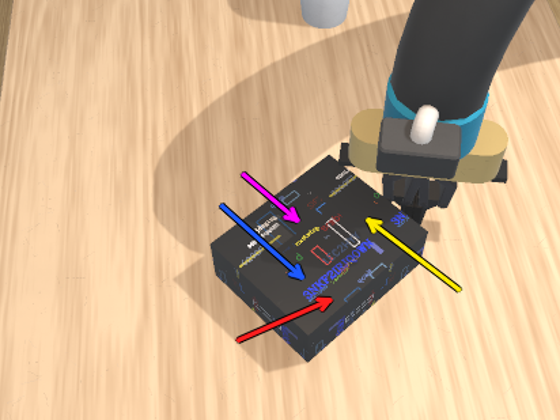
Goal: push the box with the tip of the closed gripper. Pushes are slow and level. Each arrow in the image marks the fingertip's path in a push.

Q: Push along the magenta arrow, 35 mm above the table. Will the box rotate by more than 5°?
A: No.
